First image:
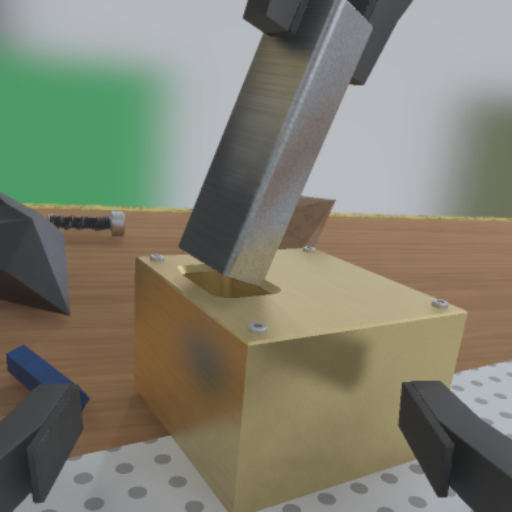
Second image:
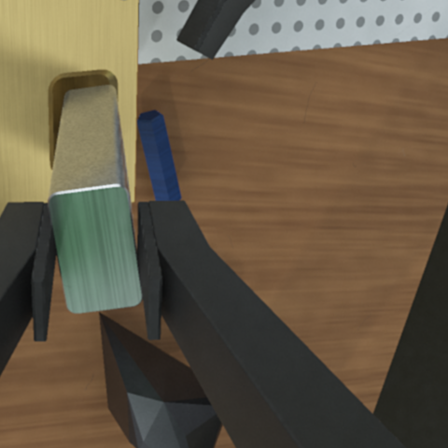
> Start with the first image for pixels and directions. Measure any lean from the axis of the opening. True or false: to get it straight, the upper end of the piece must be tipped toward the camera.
True

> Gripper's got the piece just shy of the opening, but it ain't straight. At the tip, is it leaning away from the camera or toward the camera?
Toward

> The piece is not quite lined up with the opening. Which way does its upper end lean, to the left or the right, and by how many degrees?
To the right, 18.7°

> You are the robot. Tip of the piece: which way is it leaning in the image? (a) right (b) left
b

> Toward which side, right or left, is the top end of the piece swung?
right

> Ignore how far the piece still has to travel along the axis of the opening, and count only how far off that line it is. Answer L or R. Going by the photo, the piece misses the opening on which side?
L

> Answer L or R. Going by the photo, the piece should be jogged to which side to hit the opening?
R

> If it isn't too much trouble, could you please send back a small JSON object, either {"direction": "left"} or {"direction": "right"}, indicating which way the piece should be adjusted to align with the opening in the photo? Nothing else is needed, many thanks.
{"direction": "right"}
